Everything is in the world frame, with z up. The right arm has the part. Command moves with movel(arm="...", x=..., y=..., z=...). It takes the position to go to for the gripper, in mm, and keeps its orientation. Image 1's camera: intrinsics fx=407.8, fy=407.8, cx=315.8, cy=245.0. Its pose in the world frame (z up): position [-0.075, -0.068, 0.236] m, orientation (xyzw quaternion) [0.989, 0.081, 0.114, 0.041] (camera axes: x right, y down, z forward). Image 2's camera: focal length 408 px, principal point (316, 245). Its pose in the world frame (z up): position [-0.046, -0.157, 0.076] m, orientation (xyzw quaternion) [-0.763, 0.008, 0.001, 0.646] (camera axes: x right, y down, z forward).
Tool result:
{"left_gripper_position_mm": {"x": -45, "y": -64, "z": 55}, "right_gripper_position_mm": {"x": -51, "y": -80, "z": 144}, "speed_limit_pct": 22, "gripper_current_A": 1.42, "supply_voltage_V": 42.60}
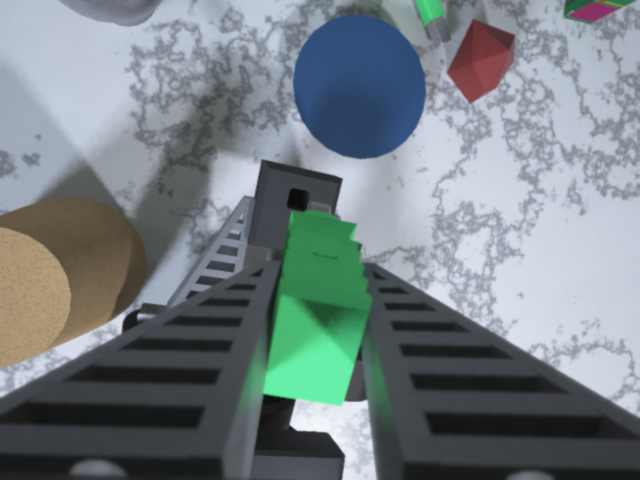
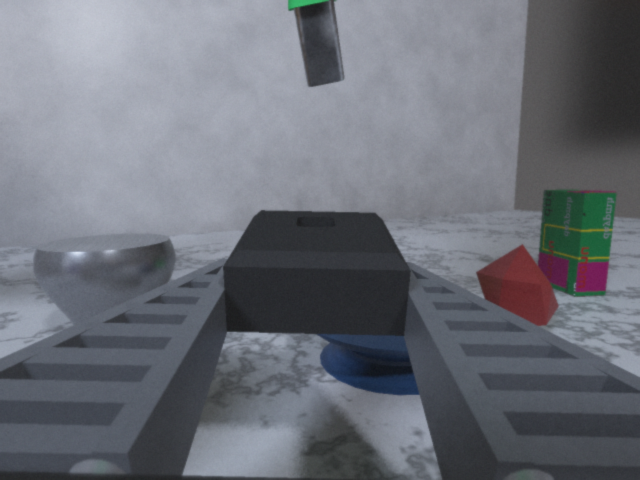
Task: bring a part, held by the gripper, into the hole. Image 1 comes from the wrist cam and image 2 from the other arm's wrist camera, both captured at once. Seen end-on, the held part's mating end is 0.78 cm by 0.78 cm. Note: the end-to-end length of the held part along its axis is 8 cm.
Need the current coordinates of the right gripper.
{"x": -51, "y": -80, "z": 144}

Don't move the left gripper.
movel(arm="left", x=-45, y=-64, z=55)

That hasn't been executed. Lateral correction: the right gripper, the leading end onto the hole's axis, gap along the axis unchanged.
movel(arm="right", x=-52, y=-80, z=144)
